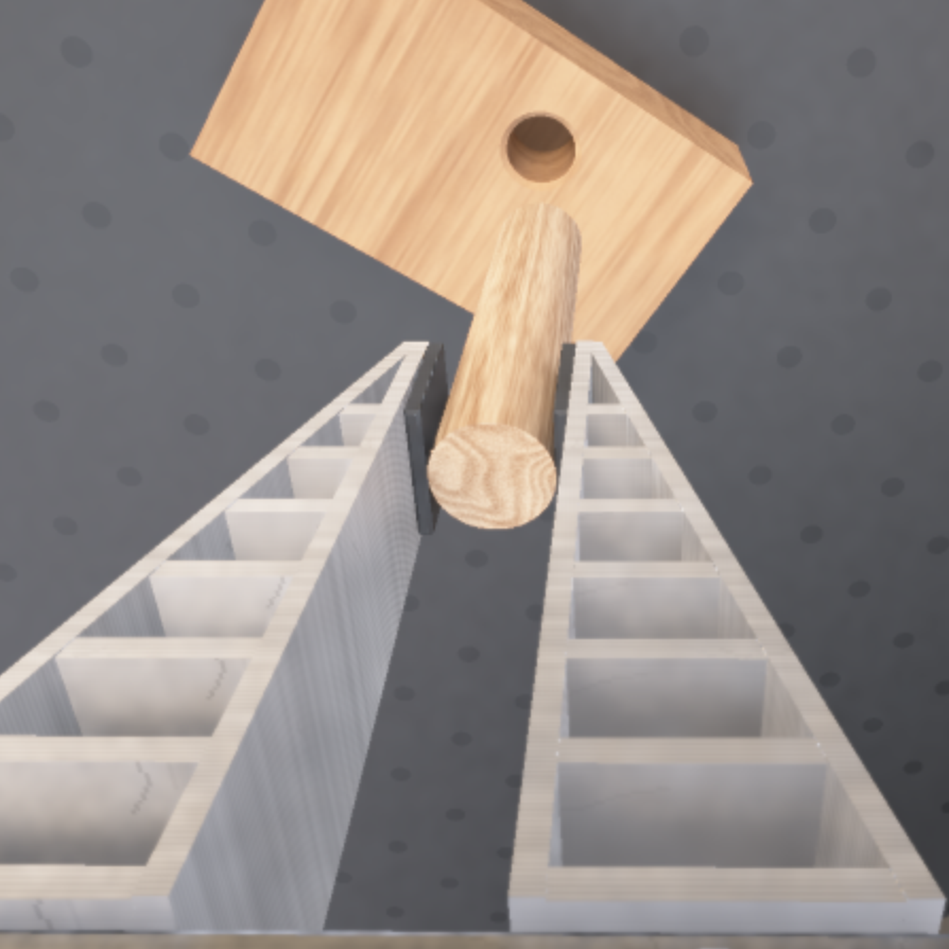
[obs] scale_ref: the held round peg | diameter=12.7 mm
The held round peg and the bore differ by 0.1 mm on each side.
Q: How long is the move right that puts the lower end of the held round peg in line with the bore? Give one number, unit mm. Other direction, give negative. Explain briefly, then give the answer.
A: Tip at (540, 242), bore at (541, 151)
Gap along the axis ≈ 40.4 mm
Pushed straight in, it lands at (547, 156)
Its miss has a component of 7.3 px right
Scale that way ≈ 5.39 px/mm
Offset = 7.3 / 5.39 = 1.4 mm
Answer: -1.4
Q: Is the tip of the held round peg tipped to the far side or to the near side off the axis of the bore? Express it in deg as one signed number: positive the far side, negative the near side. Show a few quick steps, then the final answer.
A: Tip at (540, 242)
50 mm back along its center line: (506, 409)
If it were straight, that would be at (525, 421)
The difference has a component of 10.0 px to the near side
At about 7.64 px/mm, that's 10.0 / 7.64 = 1.3 mm
Its rear end leans asin(1.3 / 50) = 1° that way, so its tip points to the far side
Answer: 1
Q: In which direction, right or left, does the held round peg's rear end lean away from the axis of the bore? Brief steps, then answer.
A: Tip at (540, 242)
50 mm back along its center line: (506, 409)
If it were straight, that would be at (525, 421)
The difference has a component of 20.4 px left
At about 9.12 px/mm, that's 20.4 / 9.12 = 2.2 mm
Its rear end leans asin(2.2 / 50) = 3° that way, so its tip points right
Answer: Left
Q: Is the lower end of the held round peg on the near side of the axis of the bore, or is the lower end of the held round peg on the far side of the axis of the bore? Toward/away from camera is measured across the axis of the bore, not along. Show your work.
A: Tip at (540, 242), bore at (541, 151)
Gap along the axis ≈ 40.4 mm
Pushed straight in, it lands at (547, 156)
Its miss has a component of 4.4 px to the far side
Scale that way ≈ 5.18 px/mm
Offset = 4.4 / 5.18 = 0.8 mm
Answer: Far side
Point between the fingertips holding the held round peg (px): (506, 400)
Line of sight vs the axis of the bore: 18°
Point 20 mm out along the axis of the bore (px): (537, 189)
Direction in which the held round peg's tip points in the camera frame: [0.01, -0.47, 0.88]
